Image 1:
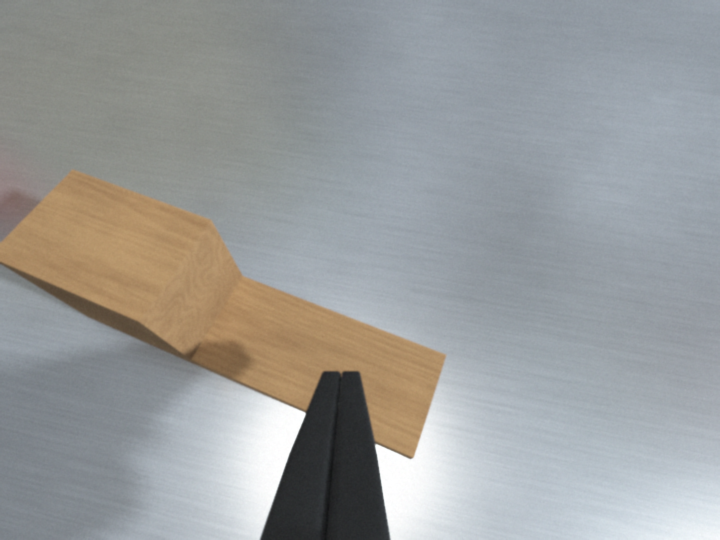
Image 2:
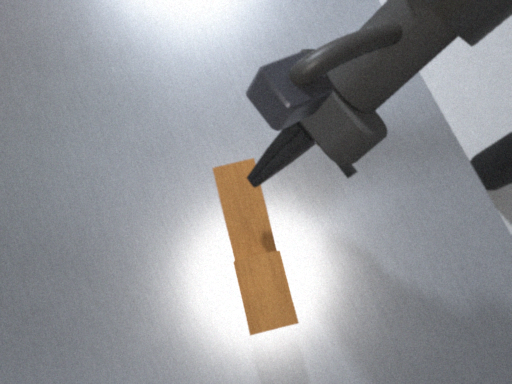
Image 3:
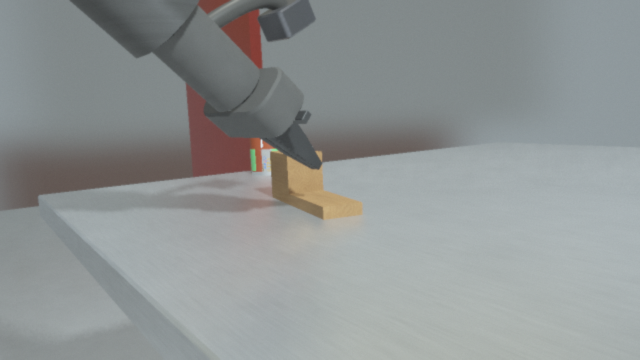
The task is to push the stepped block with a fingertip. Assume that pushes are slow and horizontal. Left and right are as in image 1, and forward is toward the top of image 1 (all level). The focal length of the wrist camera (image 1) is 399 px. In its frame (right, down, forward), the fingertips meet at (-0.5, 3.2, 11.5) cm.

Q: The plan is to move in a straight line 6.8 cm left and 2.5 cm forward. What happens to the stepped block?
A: It slides, and turns clockwise by about 10° (seen from above).
